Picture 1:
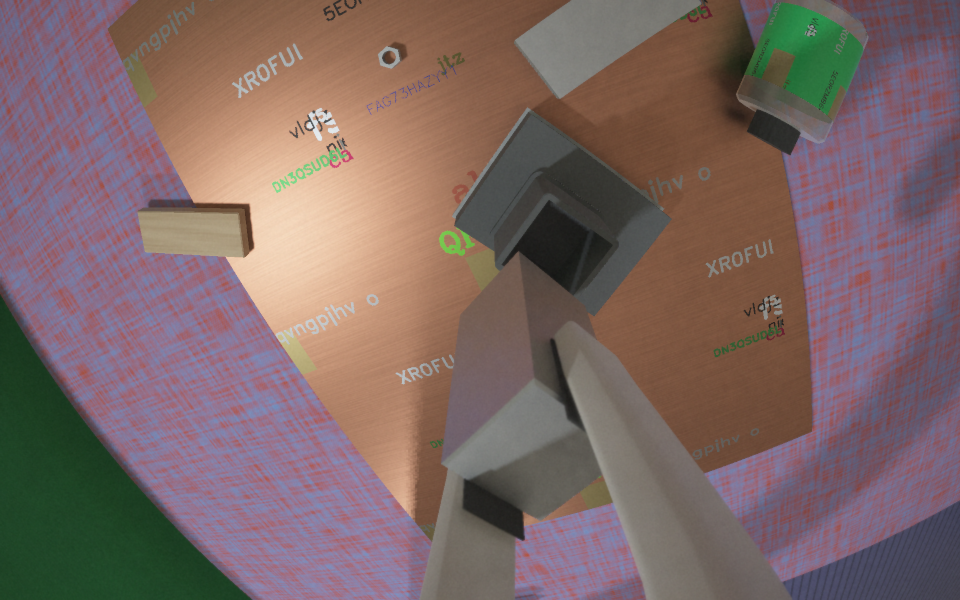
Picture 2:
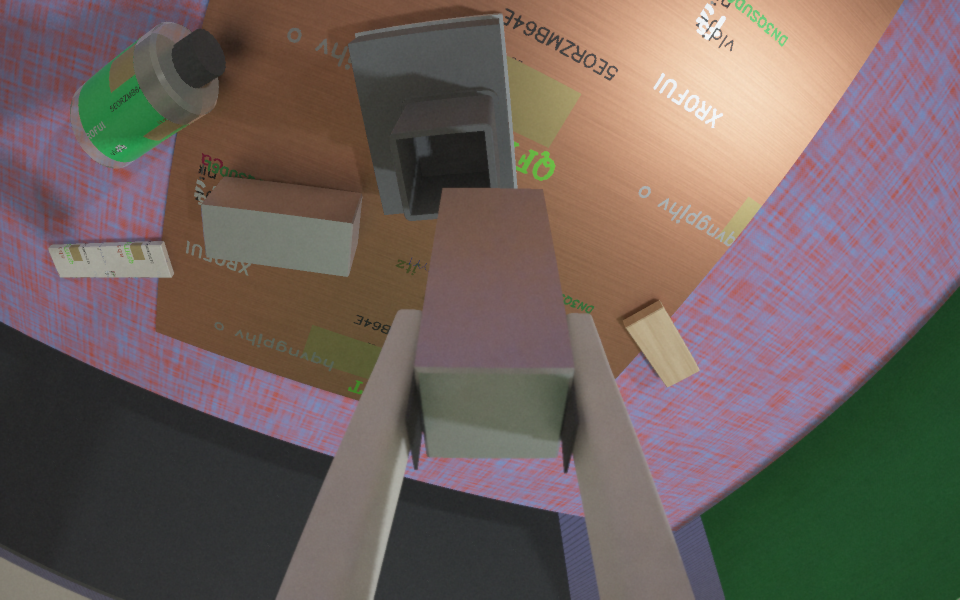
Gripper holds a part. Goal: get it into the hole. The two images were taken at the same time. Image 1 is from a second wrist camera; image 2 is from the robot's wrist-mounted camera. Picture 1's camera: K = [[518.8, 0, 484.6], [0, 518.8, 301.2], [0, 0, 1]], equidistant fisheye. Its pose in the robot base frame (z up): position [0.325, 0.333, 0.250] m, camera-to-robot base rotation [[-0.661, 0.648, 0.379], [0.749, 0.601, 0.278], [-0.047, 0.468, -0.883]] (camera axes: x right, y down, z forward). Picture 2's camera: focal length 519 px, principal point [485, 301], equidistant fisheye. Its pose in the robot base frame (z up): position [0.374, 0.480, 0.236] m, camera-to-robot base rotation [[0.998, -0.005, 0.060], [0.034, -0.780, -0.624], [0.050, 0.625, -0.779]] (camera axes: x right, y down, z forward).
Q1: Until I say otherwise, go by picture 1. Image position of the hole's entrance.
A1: [557, 254]
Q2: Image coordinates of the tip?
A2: [522, 309]
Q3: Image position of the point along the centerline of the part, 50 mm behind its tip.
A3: [531, 392]
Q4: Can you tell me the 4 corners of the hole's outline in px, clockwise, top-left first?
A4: [548, 199], [613, 244], [565, 305], [501, 264]
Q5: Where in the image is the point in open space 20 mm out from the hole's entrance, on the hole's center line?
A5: [564, 272]
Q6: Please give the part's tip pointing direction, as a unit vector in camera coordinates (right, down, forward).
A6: [0.02, -0.42, 0.91]
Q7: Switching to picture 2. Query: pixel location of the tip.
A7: [492, 229]
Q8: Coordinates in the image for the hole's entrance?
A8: [445, 174]
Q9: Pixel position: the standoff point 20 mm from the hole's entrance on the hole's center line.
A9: [440, 200]
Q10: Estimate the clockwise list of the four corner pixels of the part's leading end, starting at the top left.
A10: [445, 189], [539, 190], [534, 266], [448, 266]
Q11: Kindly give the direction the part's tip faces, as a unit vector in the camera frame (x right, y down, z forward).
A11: [0.01, -0.63, 0.78]
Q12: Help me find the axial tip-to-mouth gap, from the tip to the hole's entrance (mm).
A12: 29.5 mm
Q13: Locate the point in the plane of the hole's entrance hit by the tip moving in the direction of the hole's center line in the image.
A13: [493, 188]
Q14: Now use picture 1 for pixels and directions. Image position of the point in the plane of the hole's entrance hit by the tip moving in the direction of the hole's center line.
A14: [517, 278]
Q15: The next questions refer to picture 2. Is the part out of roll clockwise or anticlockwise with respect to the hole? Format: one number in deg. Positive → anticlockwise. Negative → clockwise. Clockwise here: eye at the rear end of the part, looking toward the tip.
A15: -6
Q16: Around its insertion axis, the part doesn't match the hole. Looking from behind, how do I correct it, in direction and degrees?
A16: Counter-clockwise by 6°
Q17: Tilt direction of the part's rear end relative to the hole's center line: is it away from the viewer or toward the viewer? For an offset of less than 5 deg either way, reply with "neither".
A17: neither
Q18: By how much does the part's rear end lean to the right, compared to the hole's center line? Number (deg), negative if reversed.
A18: 1
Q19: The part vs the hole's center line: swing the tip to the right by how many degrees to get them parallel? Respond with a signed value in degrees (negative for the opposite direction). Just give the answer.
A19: 1
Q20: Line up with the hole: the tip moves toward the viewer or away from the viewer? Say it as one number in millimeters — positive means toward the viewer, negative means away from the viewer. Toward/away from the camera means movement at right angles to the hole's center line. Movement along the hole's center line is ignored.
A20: 3.3
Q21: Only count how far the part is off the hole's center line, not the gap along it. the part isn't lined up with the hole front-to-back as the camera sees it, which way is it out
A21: back, away from the camera
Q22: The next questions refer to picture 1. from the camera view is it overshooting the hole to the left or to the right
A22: to the left
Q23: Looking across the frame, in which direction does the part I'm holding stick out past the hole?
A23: To the left.
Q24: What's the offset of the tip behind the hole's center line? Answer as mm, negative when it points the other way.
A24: 5.4
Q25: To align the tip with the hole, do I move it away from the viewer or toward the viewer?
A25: Toward
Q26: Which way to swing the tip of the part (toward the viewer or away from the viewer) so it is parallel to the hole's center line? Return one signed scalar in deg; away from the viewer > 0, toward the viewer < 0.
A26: 1
